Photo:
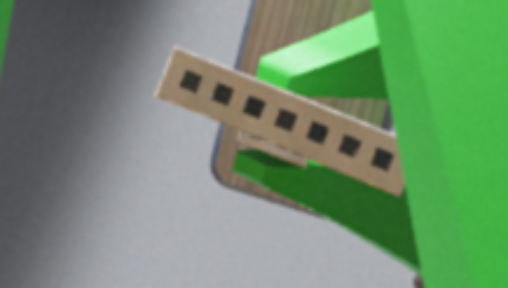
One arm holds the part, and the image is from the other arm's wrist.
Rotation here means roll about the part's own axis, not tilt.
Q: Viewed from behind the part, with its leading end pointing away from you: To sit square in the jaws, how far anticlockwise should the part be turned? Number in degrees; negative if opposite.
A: -7
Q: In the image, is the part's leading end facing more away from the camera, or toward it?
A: Toward
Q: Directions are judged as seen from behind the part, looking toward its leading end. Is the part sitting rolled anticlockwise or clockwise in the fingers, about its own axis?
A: Anticlockwise
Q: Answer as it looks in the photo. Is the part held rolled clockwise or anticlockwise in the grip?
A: Clockwise
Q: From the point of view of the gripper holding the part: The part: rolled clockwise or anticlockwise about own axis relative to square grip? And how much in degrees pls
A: 7° anticlockwise
